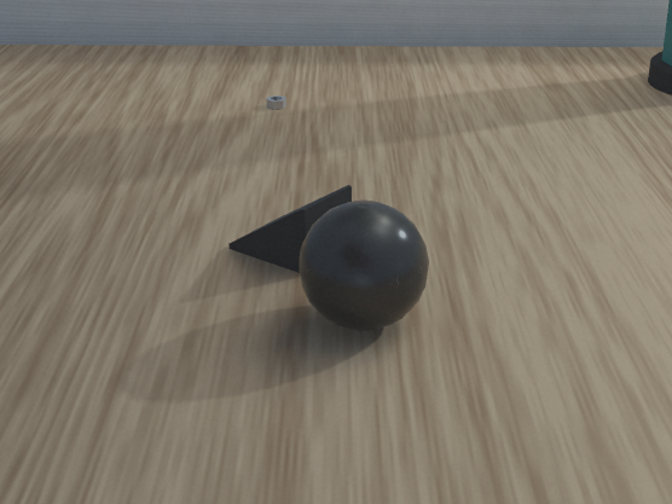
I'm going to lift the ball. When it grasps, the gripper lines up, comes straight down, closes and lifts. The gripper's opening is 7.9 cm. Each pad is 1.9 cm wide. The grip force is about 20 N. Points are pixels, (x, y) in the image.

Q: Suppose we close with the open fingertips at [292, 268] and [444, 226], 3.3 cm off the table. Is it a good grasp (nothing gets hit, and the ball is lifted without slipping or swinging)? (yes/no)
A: yes
